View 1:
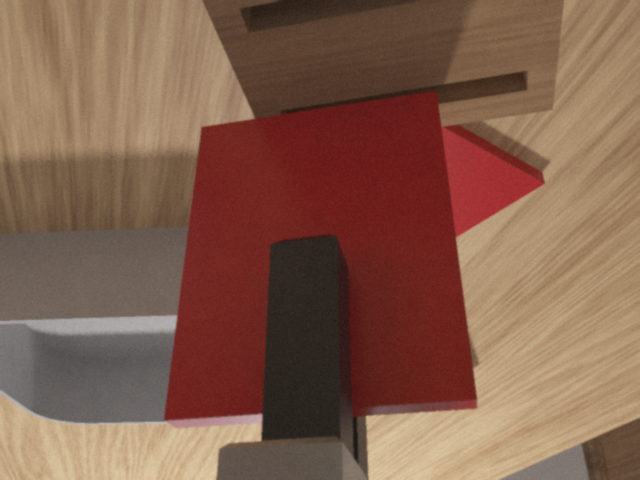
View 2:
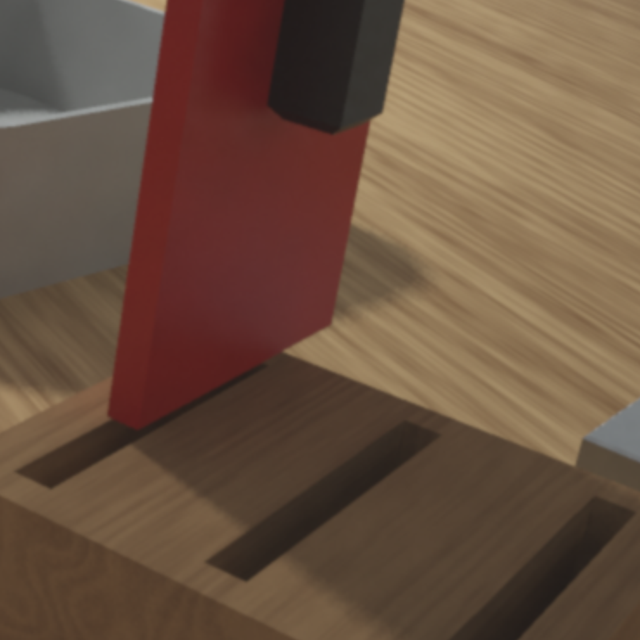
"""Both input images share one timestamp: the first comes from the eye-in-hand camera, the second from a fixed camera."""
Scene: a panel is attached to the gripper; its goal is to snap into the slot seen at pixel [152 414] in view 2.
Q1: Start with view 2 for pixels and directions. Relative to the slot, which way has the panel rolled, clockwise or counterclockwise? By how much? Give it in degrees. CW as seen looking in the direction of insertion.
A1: clockwise, 1°
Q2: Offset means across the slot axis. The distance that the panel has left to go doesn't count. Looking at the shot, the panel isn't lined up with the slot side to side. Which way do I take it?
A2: Left
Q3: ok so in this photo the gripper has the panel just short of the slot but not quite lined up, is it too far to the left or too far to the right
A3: too far to the right
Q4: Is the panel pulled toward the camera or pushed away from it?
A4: pushed
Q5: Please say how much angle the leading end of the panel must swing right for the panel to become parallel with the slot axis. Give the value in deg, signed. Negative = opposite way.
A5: 0
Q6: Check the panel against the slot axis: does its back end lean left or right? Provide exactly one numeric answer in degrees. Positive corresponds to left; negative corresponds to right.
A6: 0
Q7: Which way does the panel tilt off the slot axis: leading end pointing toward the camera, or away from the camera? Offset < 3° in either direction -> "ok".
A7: ok
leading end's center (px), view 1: (317, 116)
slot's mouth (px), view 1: (401, 100)
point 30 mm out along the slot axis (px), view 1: (411, 212)
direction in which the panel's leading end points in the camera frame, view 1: [0.00, -0.85, 0.53]
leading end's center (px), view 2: (227, 368)
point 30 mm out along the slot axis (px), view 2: (185, 206)
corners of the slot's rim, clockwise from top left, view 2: (13, 471), (235, 352), (269, 365), (50, 489)
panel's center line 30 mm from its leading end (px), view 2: (261, 170)
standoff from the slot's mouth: 1.3 mm
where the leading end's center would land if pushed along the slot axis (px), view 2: (226, 376)
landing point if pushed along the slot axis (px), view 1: (317, 112)
